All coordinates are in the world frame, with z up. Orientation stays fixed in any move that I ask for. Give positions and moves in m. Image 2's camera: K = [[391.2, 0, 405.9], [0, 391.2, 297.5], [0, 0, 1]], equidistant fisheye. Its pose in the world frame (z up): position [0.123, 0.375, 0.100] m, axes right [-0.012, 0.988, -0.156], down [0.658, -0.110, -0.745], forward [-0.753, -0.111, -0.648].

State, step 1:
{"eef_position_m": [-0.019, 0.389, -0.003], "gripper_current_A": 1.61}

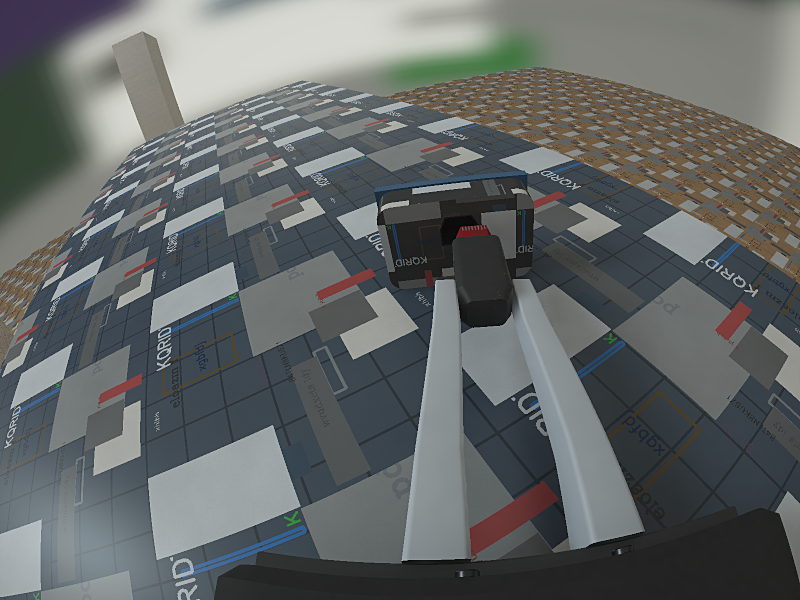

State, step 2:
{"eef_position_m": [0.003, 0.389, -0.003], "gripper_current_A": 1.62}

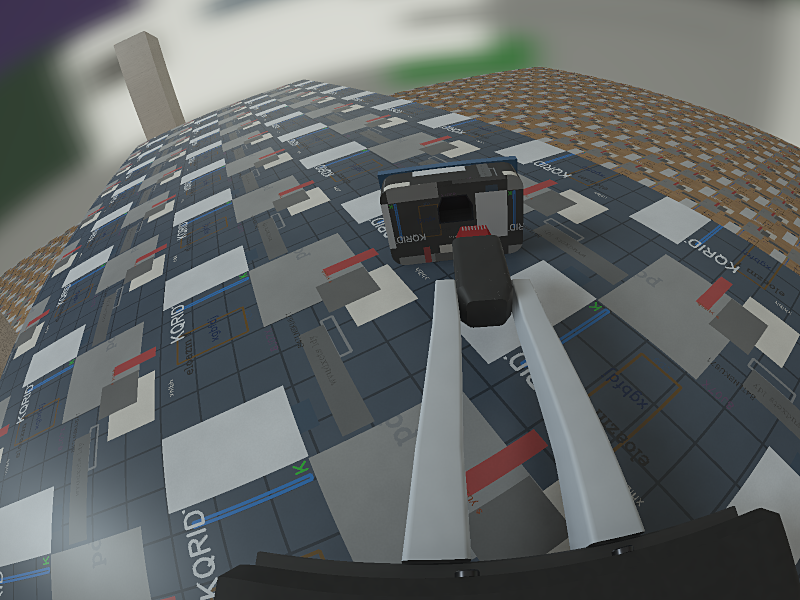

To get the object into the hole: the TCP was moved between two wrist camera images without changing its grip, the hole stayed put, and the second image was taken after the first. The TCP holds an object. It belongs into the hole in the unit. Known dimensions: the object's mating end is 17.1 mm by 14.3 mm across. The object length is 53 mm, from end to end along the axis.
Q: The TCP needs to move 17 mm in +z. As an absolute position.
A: [0.003, 0.389, 0.014]
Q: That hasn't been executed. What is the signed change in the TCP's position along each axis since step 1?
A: [0.022, 0.000, 0.000]
